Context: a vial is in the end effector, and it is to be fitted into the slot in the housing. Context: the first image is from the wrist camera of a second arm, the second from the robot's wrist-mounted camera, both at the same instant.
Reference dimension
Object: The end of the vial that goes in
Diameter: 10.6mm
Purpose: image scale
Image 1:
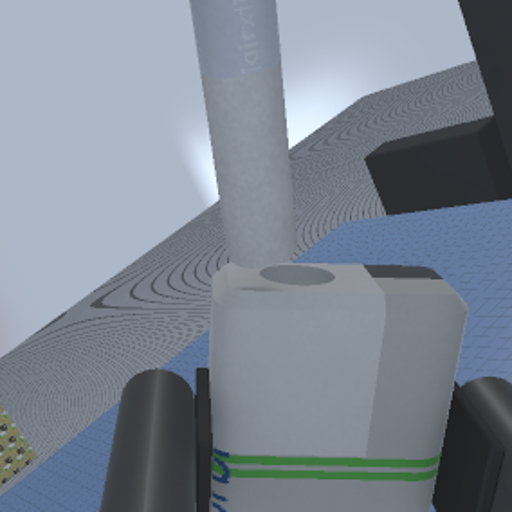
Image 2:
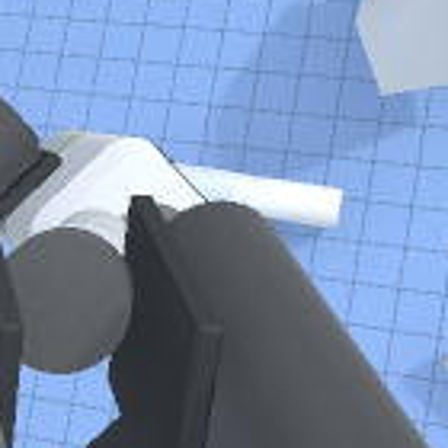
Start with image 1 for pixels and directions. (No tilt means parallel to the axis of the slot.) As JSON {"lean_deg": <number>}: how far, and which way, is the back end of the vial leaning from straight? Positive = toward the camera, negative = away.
{"lean_deg": 11}

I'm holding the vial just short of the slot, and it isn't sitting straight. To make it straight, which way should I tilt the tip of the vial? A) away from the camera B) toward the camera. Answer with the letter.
B

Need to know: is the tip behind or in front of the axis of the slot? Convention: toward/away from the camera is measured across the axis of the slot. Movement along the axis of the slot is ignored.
In front

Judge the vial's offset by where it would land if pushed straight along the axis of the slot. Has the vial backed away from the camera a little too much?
No
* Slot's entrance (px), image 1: [297, 274]
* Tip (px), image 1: [262, 254]
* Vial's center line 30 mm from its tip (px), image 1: [237, 38]
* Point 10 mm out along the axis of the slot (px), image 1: [302, 211]
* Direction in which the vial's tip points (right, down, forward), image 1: [0.16, 0.79, 0.59]
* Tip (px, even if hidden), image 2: [93, 250]
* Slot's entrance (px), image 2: [152, 249]
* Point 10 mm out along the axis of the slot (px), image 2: [171, 257]
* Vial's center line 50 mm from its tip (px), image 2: [62, 298]
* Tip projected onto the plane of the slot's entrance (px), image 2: [86, 246]
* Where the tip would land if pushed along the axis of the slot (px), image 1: [260, 284]

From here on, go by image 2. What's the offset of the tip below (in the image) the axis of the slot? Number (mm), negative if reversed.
-0.4
